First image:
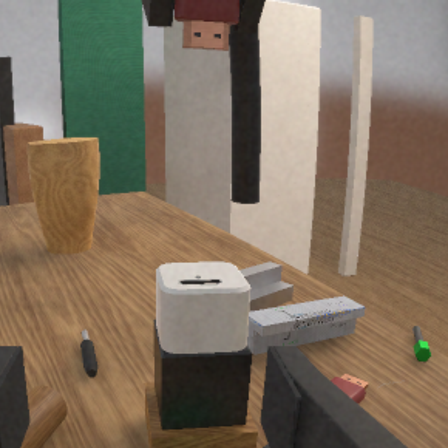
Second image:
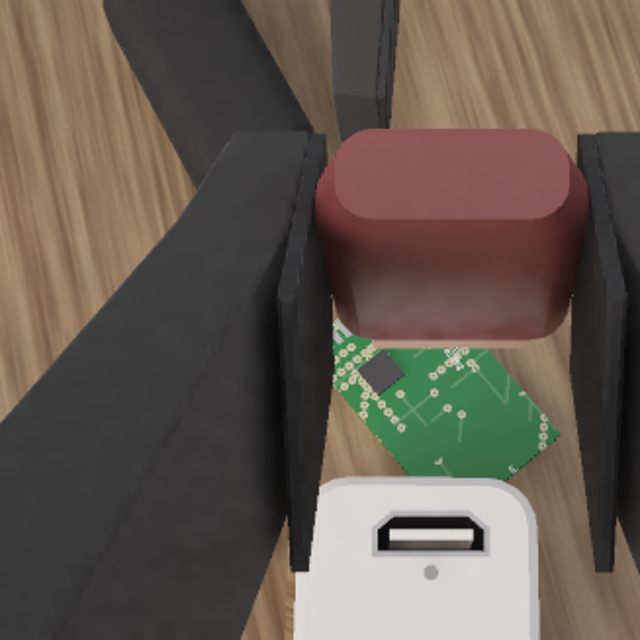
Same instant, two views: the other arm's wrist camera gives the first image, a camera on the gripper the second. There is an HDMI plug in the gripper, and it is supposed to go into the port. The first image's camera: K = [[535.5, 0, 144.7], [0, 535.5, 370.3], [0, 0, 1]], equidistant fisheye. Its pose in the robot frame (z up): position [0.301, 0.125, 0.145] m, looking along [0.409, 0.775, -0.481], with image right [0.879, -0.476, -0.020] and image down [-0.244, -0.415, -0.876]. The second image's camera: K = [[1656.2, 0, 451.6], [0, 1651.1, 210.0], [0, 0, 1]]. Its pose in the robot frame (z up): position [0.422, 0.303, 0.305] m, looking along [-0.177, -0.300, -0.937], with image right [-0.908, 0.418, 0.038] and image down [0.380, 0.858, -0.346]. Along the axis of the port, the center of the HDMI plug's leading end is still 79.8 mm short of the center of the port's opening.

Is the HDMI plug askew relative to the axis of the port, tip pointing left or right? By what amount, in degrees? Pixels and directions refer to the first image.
left, 2.1°

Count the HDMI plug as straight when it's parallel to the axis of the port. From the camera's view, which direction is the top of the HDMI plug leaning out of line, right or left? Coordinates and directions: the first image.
Right

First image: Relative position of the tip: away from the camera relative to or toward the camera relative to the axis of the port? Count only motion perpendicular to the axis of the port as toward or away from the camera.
toward

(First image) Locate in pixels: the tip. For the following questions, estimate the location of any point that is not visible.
[205, 49]

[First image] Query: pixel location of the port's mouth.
[200, 282]

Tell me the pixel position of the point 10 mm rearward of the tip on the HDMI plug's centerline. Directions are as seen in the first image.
[206, 18]

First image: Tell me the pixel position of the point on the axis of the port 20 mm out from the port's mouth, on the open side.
[201, 227]

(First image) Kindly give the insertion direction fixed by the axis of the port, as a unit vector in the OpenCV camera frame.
[0.02, 0.88, 0.48]

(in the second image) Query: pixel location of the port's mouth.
[431, 533]

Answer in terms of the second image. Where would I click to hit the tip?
[452, 325]

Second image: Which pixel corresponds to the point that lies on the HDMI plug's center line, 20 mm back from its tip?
[452, 253]

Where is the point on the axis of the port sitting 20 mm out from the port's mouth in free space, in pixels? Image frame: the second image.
[435, 507]

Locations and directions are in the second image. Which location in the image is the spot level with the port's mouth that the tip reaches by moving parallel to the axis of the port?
[429, 491]

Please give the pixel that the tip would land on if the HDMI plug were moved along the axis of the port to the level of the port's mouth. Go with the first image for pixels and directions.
[203, 287]
